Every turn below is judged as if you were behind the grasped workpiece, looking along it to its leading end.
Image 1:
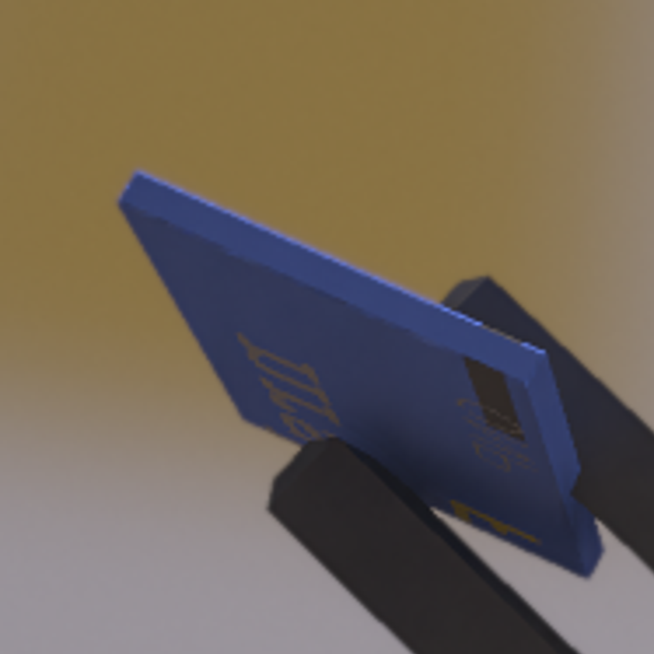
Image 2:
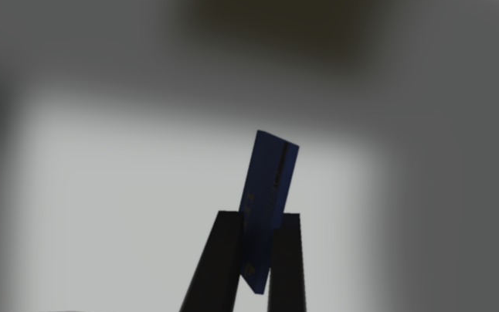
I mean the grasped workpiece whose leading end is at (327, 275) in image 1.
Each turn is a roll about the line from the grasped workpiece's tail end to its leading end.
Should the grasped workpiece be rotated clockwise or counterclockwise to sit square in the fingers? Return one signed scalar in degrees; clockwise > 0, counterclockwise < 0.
-19
